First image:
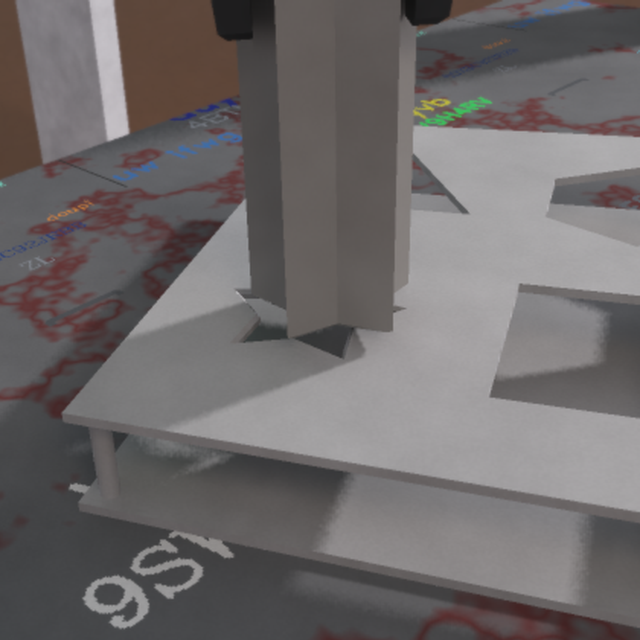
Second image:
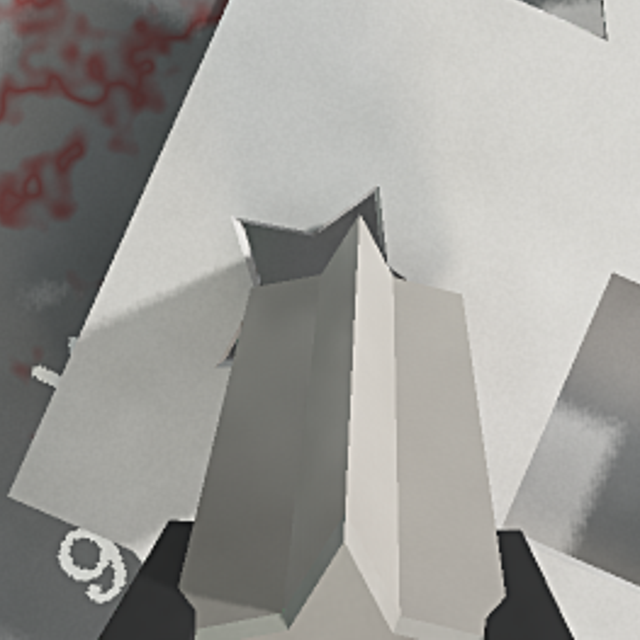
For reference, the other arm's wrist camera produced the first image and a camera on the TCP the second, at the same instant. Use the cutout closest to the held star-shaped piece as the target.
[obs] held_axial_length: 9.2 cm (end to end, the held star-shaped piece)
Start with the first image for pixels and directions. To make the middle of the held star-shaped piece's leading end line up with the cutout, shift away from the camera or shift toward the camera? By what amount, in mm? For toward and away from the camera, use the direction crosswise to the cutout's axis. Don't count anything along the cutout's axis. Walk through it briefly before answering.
The first image: tip at (332,305), cutout at (309,311)
The second image: tip at (355,322), cutout at (326,301)
Let g be the gap along the axis, d the offset away from the first image's camera, and s the offset to the right in the first image
s ≈ 5.6 mm
In the first image it looks 1.4 mm out along the axis: 0.87 g + 0.49 d - 0.01 s = 1.4
In the second image it looks 3.0 mm out along the axis: 0.4 g - 0.92 d + 0.03 s = 3.0
Solving: g = 2.7 mm, d = -1.9 mm
Final answer: Away, 1.9 mm
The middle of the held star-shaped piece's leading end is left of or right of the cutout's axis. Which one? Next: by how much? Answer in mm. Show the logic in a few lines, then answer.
Tip at (332,305), cutout at (309,311)
Gap along the axis ≈ 2.7 mm
Pushed straight in, it lands at (332,315)
Its miss has a component of 23.4 px right
Scale that way ≈ 4.19 px/mm
Offset = 23.4 / 4.19 = 5.6 mm
Final answer: Right, 5.6 mm
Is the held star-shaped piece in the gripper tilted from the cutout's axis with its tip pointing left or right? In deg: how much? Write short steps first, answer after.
Tip at (332,305)
50 mm back along its center line: (329,98)
If it were straight, that would be at (329,98)
The difference has a component of 0.0 px right
At about 4.76 px/mm, that's 0.0 / 4.76 = 0.0 mm
Its rear end leans asin(0.0 / 50) = 0° that way
Final answer: 0 degrees
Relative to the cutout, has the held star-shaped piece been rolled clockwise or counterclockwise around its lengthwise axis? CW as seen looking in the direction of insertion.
Counterclockwise
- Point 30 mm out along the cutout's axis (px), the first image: (306,196)
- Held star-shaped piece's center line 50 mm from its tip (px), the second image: (347,481)
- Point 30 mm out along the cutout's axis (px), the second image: (318,383)
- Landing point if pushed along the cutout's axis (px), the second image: (355,315)
